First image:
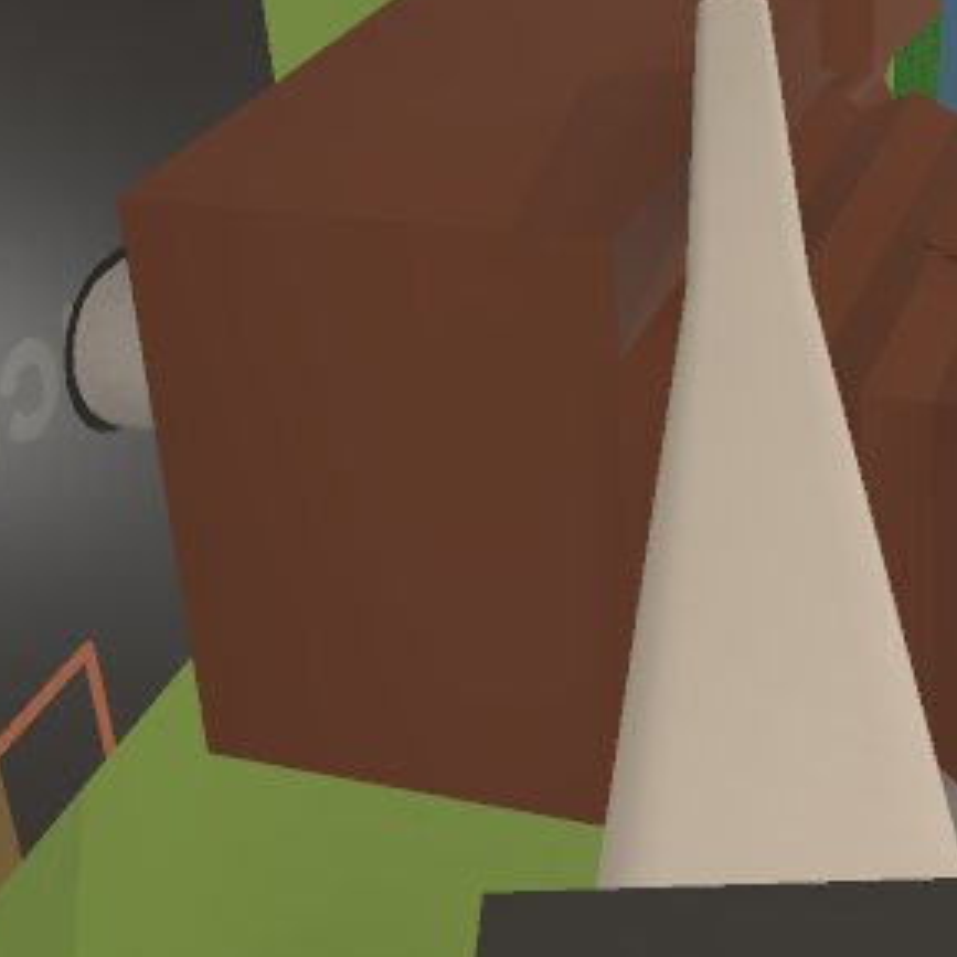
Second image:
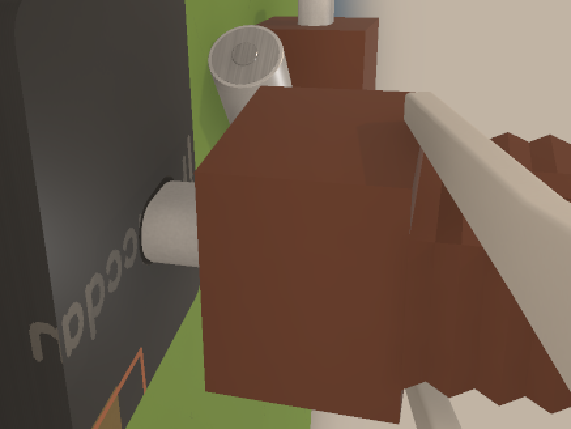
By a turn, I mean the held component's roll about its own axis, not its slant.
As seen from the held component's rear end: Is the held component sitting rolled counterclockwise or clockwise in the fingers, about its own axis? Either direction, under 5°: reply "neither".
neither

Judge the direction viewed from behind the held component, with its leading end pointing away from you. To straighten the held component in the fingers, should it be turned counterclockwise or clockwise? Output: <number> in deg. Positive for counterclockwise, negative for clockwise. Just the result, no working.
2.5

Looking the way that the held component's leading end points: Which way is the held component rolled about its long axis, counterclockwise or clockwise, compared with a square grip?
Clockwise

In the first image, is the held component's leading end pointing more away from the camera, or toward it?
Away
